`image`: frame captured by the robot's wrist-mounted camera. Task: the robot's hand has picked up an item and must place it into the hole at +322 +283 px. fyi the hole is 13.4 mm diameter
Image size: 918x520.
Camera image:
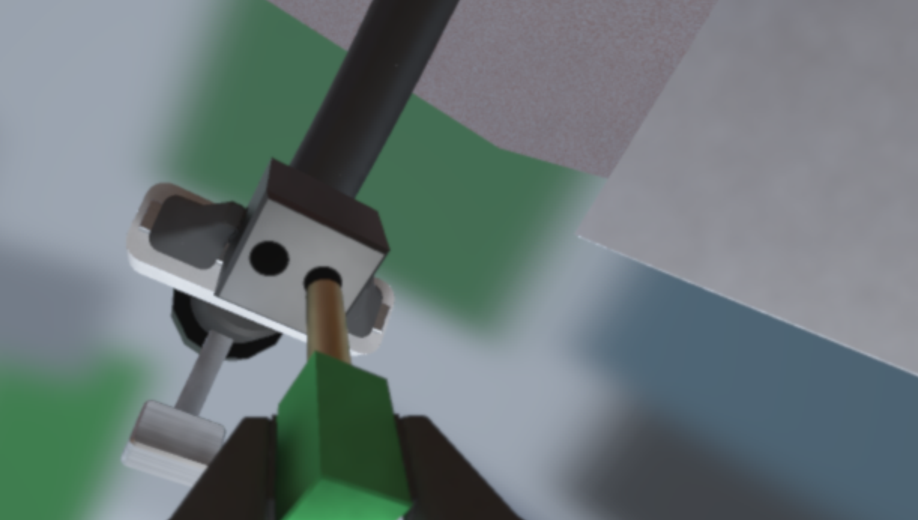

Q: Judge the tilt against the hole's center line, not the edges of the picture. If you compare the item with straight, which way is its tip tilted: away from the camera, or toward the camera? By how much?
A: Toward the camera, 2.2 degrees
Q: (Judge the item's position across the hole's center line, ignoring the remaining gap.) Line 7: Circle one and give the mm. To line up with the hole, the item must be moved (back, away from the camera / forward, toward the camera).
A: Back, away from the camera, 12.5 mm
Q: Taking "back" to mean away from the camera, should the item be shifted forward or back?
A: back
